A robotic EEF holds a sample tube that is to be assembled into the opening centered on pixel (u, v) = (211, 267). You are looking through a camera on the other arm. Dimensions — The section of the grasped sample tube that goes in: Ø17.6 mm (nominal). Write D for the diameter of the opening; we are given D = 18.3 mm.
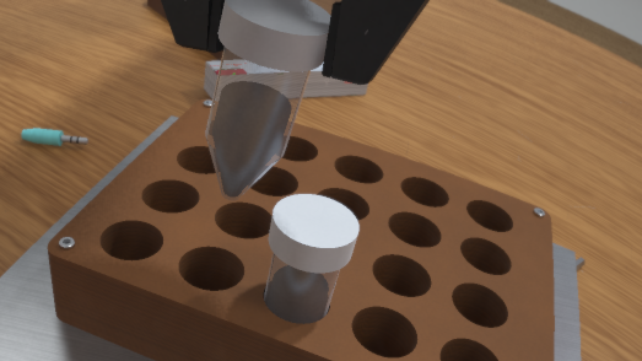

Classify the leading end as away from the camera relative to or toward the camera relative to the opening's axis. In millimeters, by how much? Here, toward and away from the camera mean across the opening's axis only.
8 mm toward
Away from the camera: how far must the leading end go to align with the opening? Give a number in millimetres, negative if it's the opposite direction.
8
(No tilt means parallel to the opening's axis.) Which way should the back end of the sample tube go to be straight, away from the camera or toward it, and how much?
Away from the camera, 4.8 degrees.
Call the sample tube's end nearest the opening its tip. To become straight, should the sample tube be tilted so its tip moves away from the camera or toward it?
It should be tilted so its tip moves toward the camera.
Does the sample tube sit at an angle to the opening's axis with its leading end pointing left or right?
Left
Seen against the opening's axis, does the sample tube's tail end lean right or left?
Right
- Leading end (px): (230, 194)
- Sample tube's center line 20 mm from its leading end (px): (249, 124)
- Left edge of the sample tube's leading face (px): (221, 192)
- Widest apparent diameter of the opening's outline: 66 px
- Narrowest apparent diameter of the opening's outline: 44 px
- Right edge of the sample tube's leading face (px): (239, 196)
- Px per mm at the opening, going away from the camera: 2.4
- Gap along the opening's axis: 31 mm
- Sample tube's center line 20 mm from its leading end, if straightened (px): (239, 118)
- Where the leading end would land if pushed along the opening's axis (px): (218, 289)
